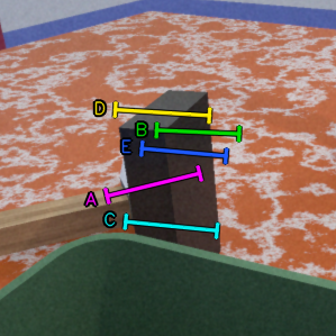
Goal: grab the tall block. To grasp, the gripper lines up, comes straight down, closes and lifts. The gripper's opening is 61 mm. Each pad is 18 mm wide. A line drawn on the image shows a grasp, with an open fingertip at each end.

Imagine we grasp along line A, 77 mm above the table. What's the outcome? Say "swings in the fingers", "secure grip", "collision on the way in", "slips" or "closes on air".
collision on the way in
